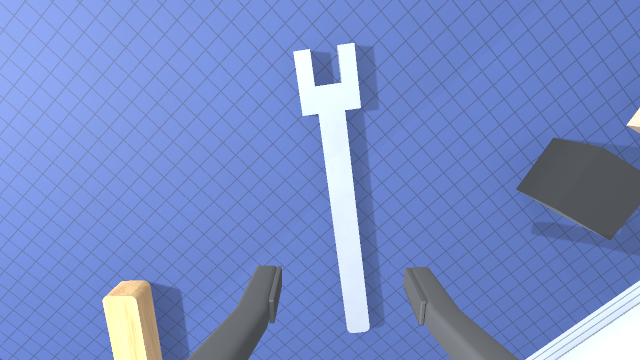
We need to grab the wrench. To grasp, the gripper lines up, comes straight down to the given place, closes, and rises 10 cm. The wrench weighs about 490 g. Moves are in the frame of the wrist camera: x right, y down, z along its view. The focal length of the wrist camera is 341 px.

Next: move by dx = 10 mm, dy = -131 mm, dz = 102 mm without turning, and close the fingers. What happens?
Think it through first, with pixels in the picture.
Open fingertips: (311, 55) and (383, 56)
Their height above the table: 7 mm
Way in: a finger hits the wrench at (309, 61).
Answer: A finger hits the wrench on the way in.
